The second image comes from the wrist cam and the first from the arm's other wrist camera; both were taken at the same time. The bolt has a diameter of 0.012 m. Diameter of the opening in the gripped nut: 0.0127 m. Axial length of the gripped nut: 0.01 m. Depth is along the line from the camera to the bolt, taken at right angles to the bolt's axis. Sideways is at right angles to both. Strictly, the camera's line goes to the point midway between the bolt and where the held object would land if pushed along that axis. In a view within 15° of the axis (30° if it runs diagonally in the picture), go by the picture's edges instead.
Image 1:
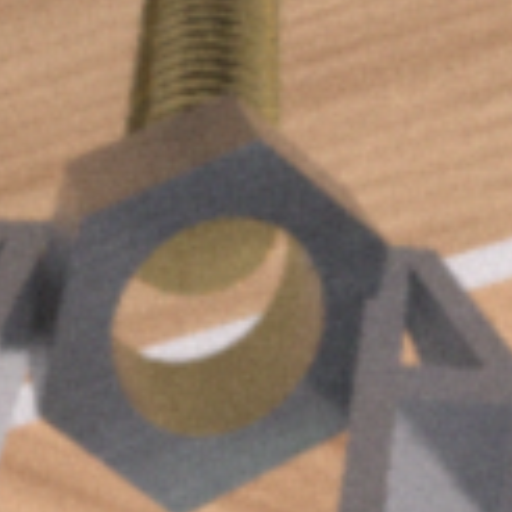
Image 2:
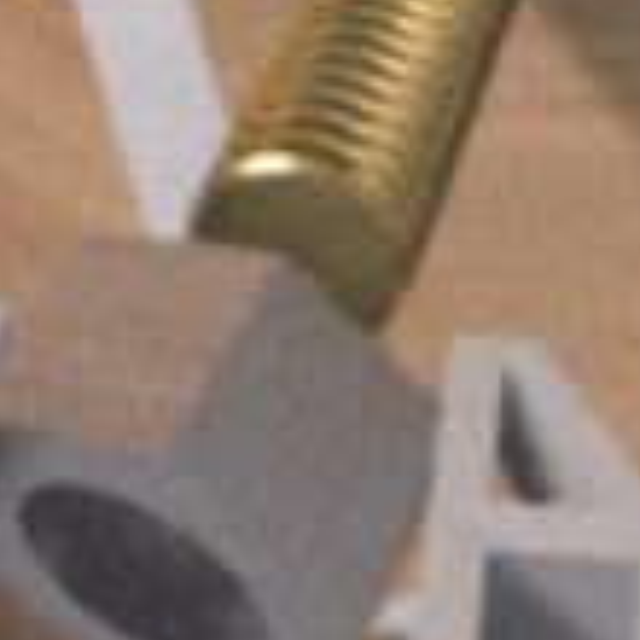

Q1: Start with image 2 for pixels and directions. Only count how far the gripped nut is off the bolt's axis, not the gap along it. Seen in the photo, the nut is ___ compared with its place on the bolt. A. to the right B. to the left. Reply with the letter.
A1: A
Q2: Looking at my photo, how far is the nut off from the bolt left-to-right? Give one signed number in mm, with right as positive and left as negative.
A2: +0.8 mm
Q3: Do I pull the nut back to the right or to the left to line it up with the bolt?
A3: left
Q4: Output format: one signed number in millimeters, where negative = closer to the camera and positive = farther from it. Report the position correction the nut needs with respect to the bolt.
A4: -1.9
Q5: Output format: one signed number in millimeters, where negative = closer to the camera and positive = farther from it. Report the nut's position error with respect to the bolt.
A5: 1.9
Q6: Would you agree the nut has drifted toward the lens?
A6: No
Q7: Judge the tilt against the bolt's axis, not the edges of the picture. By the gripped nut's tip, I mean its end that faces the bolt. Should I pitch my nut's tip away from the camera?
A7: Yes.
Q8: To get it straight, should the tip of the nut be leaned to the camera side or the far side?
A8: Lean it 20.4° to the far side.
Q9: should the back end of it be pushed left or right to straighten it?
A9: right
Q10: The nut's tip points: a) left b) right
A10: b
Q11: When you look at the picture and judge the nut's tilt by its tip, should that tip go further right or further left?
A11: The tip should go further left.
